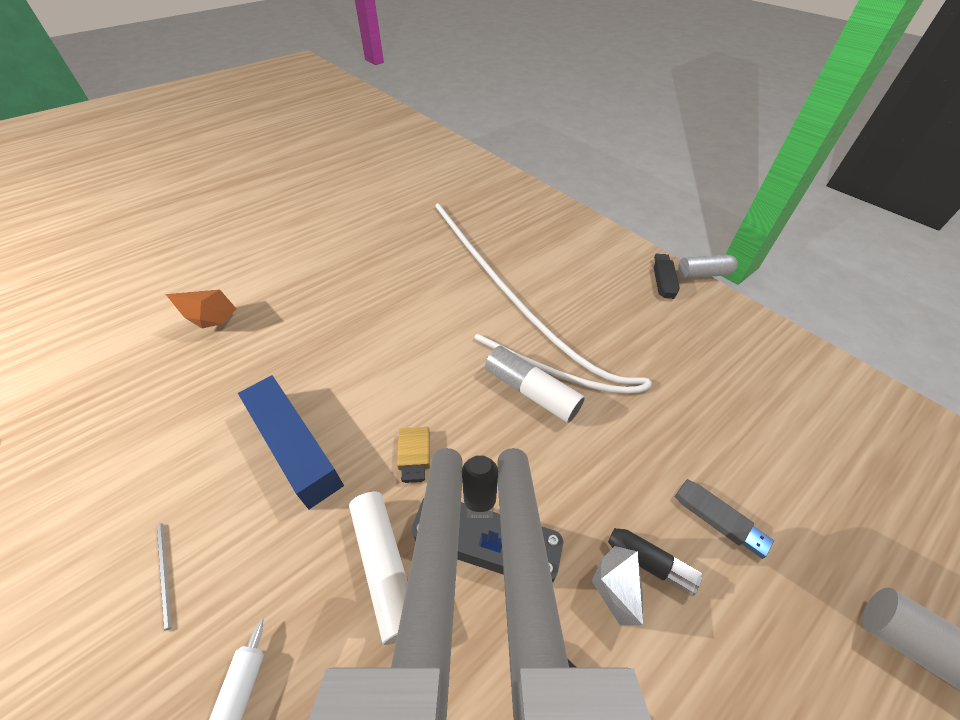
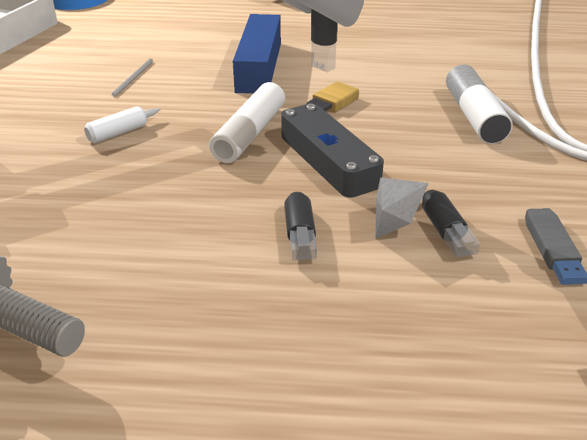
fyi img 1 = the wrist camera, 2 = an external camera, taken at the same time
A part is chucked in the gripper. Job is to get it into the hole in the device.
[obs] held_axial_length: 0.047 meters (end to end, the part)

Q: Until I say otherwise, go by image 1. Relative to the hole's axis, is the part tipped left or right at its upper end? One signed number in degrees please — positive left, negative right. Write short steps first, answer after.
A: Tip at [479, 511]
30 mm back along its center line: [479, 483]
If it were straight, that would be at [479, 483]
The difference has a component of 0.0 px left
At about 2.47 px/mm, that's 0.0 / 2.47 = 0.0 mm
Its upper end leans asin(0.0 / 30) = 0° that way
Answer: 0

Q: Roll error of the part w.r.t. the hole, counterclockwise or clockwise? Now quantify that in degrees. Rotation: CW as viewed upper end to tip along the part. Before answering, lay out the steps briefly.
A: Across its tip, its midline runs from [467, 511] to [492, 511]
Matched to the hole, that would run from [467, 507] to [492, 514]
So it's rolled about 17° counterclockwise
Answer: 17 degrees counterclockwise
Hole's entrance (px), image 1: [491, 542]
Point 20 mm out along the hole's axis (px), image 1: [491, 529]
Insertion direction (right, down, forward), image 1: [0.00, 0.63, 0.77]
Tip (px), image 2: [323, 67]
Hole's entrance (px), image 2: [327, 139]
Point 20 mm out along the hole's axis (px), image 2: [328, 107]
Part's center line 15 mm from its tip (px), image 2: [323, 40]
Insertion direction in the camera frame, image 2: [0.00, 0.80, 0.60]
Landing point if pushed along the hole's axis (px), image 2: [321, 135]
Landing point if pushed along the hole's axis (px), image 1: [479, 540]
